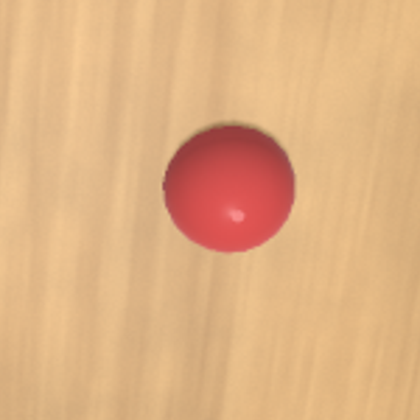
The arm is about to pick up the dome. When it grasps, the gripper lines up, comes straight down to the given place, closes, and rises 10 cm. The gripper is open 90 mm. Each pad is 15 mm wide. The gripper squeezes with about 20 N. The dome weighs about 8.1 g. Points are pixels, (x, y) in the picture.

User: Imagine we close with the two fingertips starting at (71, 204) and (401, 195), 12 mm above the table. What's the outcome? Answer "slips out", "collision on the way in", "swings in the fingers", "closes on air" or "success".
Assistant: slips out
